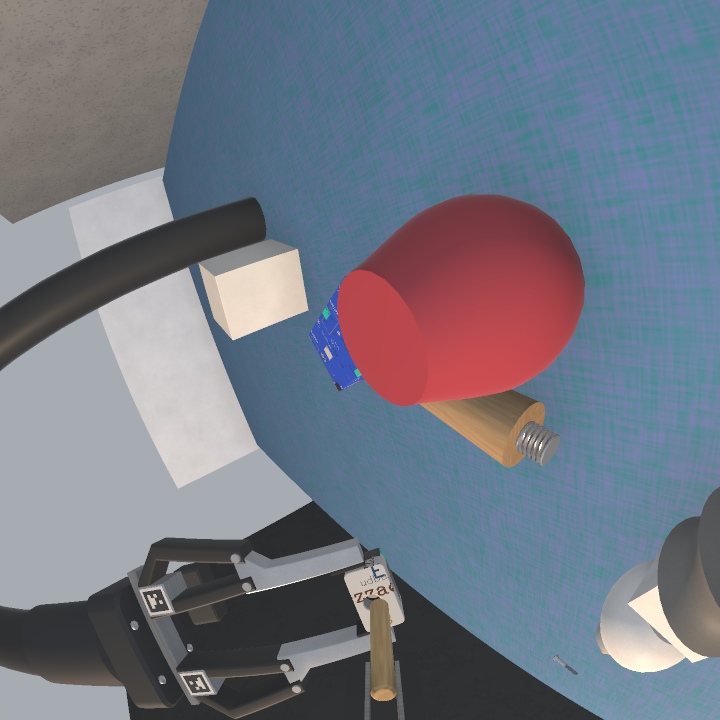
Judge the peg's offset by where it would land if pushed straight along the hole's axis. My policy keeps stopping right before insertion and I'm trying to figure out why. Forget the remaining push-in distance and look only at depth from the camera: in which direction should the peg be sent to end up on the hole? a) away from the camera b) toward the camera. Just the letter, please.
a

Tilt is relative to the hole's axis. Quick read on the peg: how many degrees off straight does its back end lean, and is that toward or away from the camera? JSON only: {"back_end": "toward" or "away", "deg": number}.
{"back_end": "away", "deg": 6.5}

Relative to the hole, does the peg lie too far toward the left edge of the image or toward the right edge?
It lies too far toward the right edge.

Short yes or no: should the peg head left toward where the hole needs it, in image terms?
Yes
